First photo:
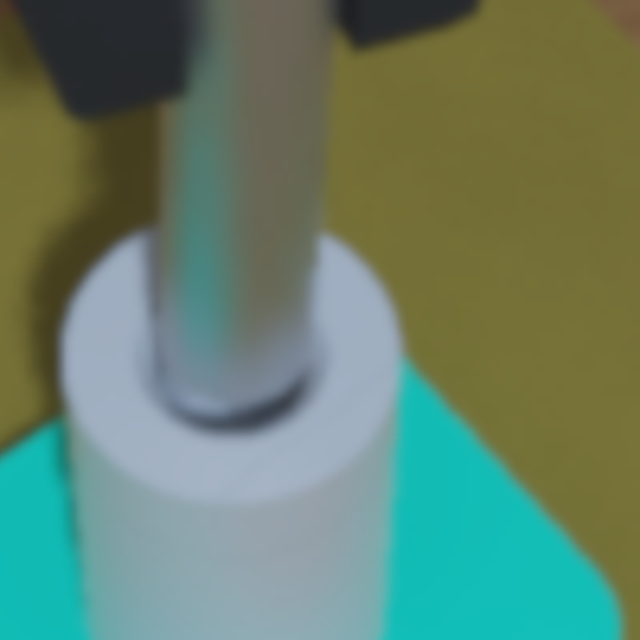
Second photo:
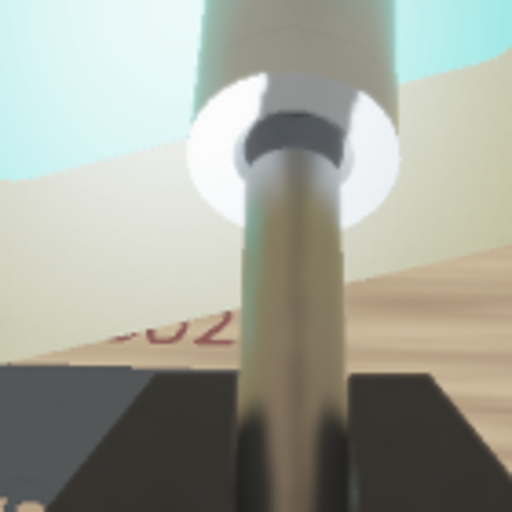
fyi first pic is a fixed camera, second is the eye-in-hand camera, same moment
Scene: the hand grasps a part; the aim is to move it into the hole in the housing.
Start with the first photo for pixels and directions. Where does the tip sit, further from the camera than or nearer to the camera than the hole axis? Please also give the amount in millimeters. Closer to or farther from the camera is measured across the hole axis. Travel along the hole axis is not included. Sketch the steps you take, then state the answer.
The first photo: tip at [235, 338], hole at [231, 354]
The second photo: tip at [292, 185], hole at [293, 157]
Let g be the gap along the axis, d the offset away from the first photo's camera, and s the offset to the right in the first photo
s ≈ 0.2 mm
In the first photo it looks 0.8 mm out along the axis: 0.5 g + 0.87 d = 0.8
In the second photo it looks 2.3 mm out along the axis: 0.63 g - 0.75 d + 0.21 s = 2.3
Solving: g = 2.8 mm, d = -0.7 mm
Answer: 0.7 mm nearer
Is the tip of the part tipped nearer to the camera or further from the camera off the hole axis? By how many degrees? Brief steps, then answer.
If it were straight, the part would be seen about 30° from end-on
It's seen about 30° from end-on
Its tail end leans 30 - 30 = 0°
Answer: 0°
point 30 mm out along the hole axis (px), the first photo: [226, 29]
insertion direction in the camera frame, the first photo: [-0.05, 0.45, 0.89]
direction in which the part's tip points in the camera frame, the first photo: [-0.08, 0.45, 0.89]
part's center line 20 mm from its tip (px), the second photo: [292, 355]
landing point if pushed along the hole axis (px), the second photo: [293, 163]
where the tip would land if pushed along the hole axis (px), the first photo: [236, 365]
